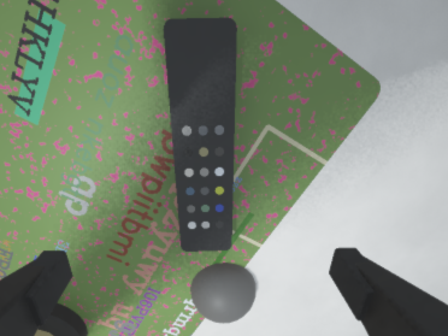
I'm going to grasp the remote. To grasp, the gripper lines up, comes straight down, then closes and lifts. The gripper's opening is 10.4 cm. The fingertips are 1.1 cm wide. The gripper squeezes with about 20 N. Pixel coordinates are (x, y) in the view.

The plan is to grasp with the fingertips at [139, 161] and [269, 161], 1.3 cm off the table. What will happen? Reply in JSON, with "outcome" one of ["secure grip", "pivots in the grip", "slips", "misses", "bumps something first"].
{"outcome": "secure grip"}
